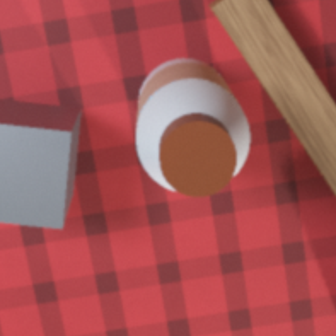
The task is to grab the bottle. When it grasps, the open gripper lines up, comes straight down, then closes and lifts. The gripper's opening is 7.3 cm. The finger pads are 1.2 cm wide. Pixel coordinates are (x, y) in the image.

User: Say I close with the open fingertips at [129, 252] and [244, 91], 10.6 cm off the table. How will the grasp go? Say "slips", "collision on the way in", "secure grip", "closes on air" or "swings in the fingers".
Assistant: secure grip
